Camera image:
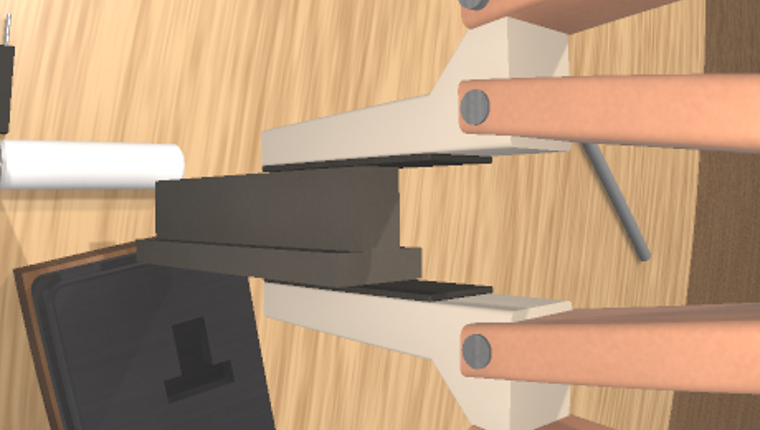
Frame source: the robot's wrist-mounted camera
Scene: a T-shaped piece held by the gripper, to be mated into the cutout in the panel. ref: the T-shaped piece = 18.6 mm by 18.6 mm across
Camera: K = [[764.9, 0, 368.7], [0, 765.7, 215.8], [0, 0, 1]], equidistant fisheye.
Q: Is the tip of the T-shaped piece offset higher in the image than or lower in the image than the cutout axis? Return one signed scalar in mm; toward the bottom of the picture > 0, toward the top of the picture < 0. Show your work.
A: Leading end at (170, 220), cutout at (195, 357)
Gap along the axis ≈ 9.7 mm
Pushed straight in, it lands at (155, 219)
Its miss has a component of 122.4 px toward the top of the picture
Scale that way ≈ 3.96 px/mm
Offset = 122.4 / 3.96 = 30.9 mm
So: -30.9
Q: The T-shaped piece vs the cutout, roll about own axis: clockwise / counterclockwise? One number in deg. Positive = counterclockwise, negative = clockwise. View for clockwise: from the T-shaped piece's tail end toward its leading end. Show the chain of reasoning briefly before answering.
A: Across its leading end, its midline runs from (170, 181) to (171, 260)
Matched to the cutout, that would run from (164, 181) to (177, 259)
So it's rolled about 10° clockwise
So: -10
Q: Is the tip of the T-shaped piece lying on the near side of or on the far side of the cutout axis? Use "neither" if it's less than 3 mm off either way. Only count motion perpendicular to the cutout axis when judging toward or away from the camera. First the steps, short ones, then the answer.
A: Leading end at (170, 220), cutout at (195, 357)
Gap along the axis ≈ 9.7 mm
Pushed straight in, it lands at (155, 219)
Its miss has a component of 74.2 px to the near side
Scale that way ≈ 3.58 px/mm
Offset = 74.2 / 3.58 = 20.7 mm
So: Near side
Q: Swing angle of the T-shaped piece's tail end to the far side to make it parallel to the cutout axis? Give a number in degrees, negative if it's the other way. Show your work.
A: If it were straight, the T-shaped piece would be seen about 23° from end-on
It's seen about 27° from end-on
Its tail end leans 27 - 23 = 4° to the far side, so its leading end points to the near side
So: -4
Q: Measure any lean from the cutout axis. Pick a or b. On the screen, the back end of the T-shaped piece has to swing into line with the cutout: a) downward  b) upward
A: a
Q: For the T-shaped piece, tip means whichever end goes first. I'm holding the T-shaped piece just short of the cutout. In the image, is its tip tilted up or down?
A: Down
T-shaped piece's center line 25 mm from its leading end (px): (225, 221)
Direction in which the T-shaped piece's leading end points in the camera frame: [-0.67, -0.01, 0.74]
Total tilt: 4 degrees
